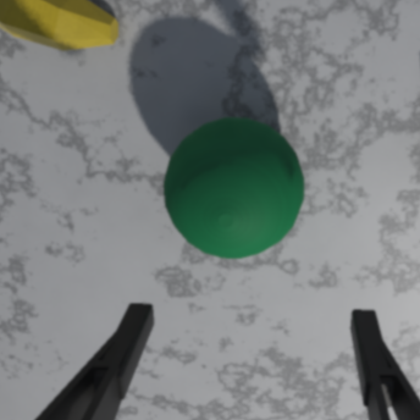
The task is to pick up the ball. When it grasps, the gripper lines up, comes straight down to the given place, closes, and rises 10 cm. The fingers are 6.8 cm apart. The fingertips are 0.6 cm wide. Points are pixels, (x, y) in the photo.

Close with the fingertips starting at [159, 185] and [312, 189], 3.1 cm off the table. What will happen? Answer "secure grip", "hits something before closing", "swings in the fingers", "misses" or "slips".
secure grip
